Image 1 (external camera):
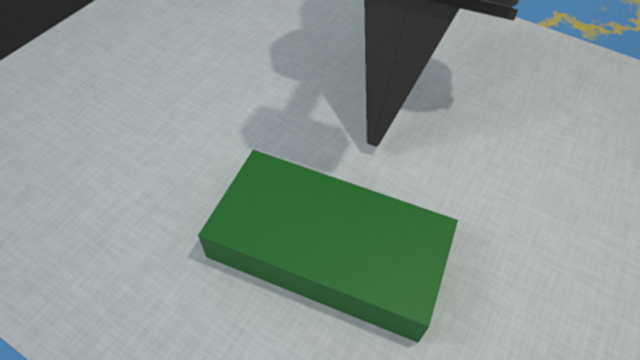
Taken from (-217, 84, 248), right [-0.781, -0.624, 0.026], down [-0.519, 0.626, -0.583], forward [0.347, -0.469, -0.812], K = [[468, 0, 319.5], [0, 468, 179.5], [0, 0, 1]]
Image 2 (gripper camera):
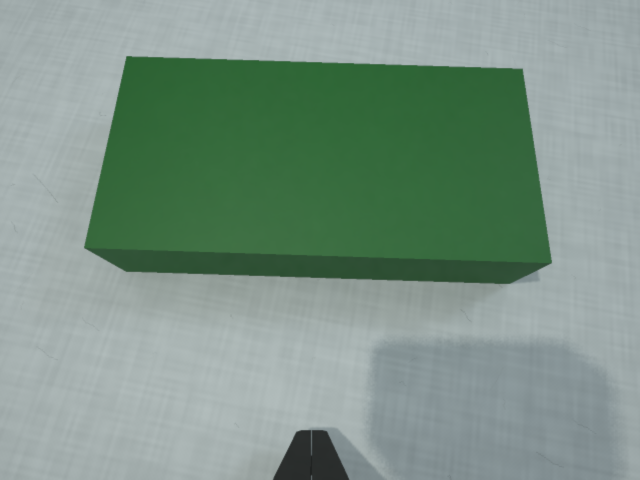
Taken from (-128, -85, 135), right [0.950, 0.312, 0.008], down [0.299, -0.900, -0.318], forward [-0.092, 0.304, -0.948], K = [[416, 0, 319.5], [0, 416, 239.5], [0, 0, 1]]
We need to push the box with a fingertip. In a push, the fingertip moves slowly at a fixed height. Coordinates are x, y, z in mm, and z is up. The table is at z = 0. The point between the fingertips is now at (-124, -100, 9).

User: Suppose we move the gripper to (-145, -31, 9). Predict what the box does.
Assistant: It slides along with almost no turn.

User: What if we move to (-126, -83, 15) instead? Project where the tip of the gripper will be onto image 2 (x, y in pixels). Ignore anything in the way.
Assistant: (323, 375)
